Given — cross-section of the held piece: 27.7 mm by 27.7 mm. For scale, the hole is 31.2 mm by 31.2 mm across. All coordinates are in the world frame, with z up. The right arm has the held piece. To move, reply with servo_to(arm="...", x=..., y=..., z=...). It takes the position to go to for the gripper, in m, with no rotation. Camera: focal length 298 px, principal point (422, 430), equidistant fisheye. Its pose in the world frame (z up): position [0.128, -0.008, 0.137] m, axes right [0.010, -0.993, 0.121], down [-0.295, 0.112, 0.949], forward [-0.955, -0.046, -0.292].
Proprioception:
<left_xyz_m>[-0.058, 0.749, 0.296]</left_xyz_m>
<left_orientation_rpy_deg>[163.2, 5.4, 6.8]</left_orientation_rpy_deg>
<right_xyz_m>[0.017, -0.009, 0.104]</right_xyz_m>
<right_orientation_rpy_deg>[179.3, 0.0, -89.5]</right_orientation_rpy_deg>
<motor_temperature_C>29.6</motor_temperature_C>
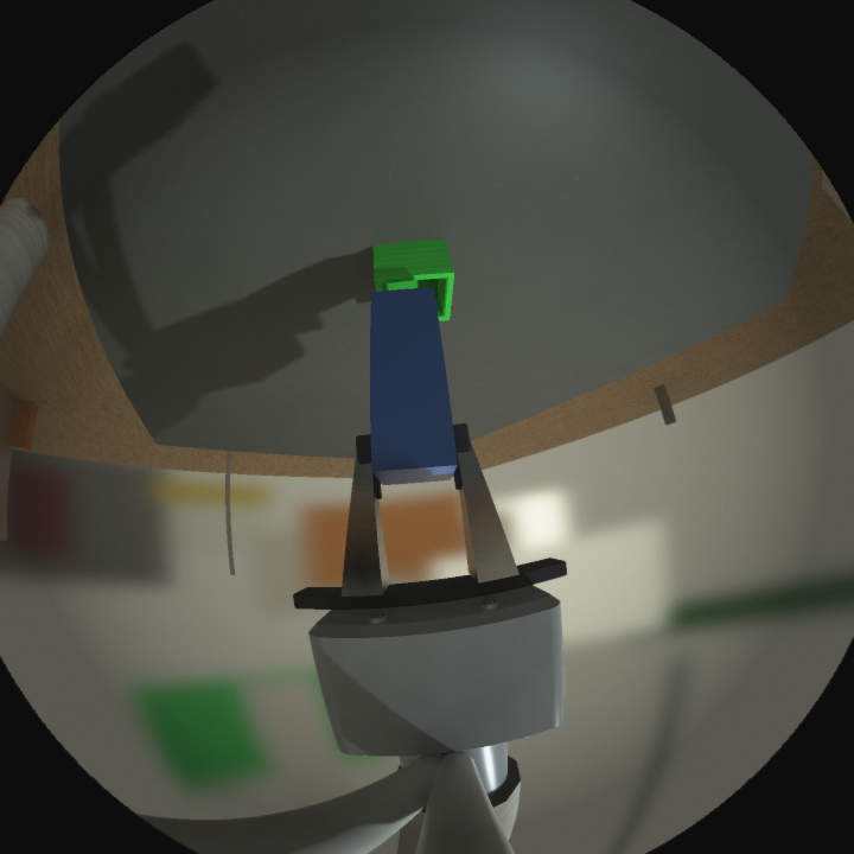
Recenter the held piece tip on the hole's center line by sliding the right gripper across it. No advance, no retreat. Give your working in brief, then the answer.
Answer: Now at [0.017, -0.009, 0.104]
Move by [-0.010, -0.007, 0.000]
x: 0.017 - 0.010 = 0.007
y: -0.009 - 0.007 = -0.016
z: 0.104 + 0.000 = 0.104
=> servo_to(arm="right", x=0.007, y=-0.016, z=0.104)
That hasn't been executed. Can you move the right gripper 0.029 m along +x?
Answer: servo_to(arm="right", x=0.046, y=-0.009, z=0.104)
